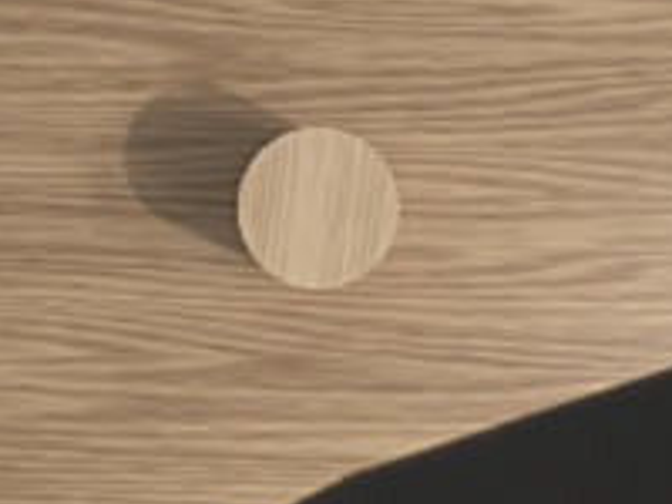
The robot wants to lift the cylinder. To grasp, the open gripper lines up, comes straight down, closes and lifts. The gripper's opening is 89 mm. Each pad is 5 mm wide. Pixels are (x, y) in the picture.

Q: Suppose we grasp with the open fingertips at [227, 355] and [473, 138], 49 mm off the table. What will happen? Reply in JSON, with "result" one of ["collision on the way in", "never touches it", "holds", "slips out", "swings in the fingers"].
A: {"result": "never touches it"}
